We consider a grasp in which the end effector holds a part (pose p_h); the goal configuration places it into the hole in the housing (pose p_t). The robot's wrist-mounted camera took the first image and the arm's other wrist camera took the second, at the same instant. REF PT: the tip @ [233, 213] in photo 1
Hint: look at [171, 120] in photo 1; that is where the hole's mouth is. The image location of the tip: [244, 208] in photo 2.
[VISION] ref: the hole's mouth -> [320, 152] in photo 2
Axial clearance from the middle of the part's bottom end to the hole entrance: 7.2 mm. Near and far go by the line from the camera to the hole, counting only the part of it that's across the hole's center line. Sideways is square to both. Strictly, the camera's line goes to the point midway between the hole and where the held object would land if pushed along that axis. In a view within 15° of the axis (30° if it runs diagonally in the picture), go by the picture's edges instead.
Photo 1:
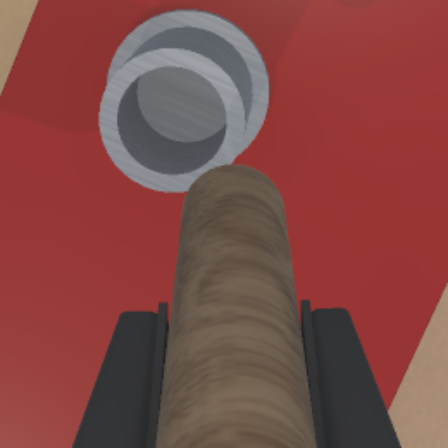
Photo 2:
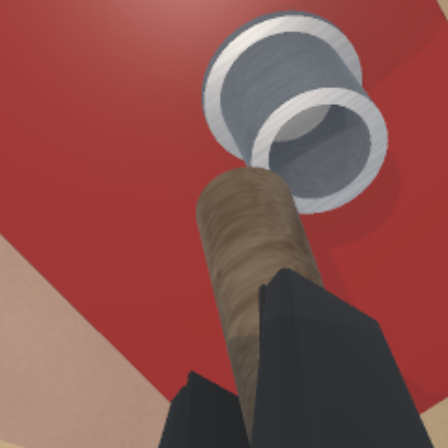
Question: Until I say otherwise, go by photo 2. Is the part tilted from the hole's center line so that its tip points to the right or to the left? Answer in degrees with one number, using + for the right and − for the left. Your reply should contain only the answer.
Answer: +5

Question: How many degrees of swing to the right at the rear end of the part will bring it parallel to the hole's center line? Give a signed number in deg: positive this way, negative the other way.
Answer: +5

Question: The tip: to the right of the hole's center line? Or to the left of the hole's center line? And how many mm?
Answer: left, 10.3 mm

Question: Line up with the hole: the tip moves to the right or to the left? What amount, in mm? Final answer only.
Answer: right, 10.3 mm

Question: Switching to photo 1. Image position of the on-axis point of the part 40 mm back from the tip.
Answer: [235, 429]

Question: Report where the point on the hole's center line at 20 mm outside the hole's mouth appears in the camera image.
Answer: [144, 172]

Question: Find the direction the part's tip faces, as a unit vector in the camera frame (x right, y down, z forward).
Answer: [-0.01, -0.15, 0.99]

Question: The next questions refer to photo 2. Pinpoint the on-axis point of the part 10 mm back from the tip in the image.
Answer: [260, 263]

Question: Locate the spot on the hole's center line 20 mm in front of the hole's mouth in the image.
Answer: [378, 249]

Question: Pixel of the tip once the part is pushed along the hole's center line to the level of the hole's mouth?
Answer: [228, 175]

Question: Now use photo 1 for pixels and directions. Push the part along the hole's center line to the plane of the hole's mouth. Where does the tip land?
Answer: [238, 192]
